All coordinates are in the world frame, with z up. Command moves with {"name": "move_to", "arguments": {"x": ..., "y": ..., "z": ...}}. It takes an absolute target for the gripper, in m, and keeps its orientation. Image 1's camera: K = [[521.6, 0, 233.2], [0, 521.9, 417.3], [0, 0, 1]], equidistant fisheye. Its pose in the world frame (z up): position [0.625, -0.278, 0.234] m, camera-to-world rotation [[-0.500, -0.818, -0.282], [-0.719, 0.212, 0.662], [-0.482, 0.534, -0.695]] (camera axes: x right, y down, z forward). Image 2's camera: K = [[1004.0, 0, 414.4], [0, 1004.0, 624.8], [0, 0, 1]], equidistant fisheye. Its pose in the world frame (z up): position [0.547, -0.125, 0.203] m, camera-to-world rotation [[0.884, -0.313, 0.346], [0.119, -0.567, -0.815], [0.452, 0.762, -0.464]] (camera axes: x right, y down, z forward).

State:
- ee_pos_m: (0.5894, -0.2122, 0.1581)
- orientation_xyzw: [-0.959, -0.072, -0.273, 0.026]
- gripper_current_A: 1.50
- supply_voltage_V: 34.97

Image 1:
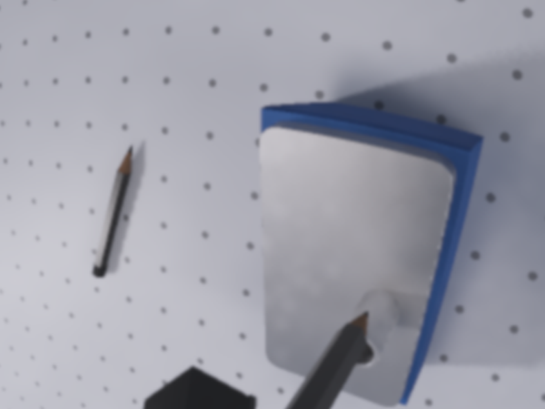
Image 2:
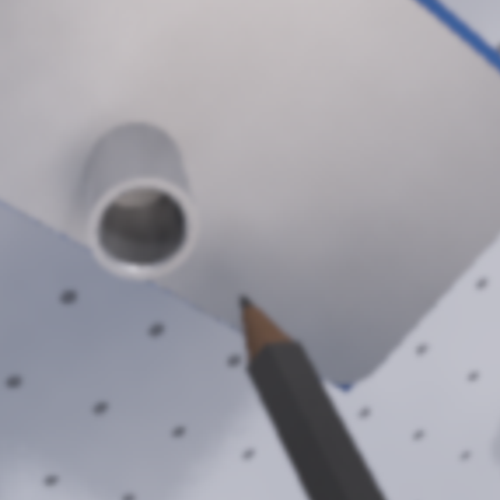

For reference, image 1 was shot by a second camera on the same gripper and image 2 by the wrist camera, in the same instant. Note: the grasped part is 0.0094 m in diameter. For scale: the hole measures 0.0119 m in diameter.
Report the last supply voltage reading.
34.97 V
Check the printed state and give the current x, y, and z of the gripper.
(0.5894, -0.2122, 0.1581)
